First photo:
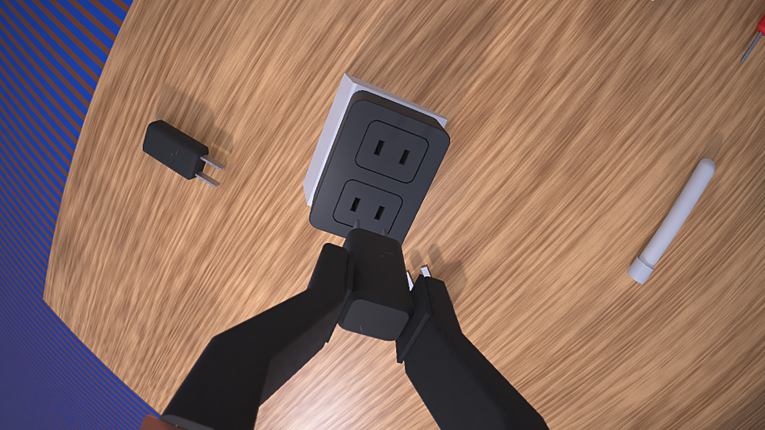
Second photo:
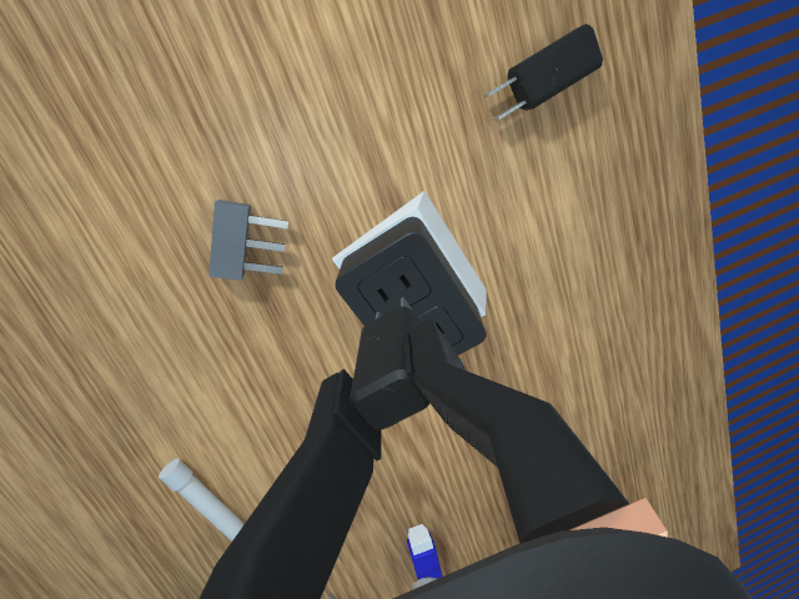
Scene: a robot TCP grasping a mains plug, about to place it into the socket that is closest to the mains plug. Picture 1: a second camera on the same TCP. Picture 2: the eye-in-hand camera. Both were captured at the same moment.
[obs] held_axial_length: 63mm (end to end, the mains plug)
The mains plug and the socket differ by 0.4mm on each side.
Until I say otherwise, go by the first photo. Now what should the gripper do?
It's lined up and straight, so push it straight in.

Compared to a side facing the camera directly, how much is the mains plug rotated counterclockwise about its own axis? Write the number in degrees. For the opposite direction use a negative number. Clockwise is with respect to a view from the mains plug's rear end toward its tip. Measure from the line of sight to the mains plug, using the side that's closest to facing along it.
-25.0

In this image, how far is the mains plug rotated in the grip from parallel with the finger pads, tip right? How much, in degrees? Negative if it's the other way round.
-2.1
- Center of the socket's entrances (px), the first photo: [367, 208]
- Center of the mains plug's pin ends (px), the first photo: [369, 229]
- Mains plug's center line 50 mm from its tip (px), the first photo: [374, 296]
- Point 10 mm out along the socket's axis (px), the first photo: [368, 217]
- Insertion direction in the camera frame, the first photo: [-0.06, -0.43, 0.90]
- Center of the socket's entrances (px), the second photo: [394, 288]
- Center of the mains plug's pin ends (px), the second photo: [393, 310]
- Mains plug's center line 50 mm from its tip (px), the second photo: [390, 379]
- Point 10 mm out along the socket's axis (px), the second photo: [394, 297]
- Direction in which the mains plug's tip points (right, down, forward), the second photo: [0.01, -0.43, 0.90]
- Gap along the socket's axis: 22.0 mm
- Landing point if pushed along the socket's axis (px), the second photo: [394, 289]
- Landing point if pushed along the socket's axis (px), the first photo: [367, 208]
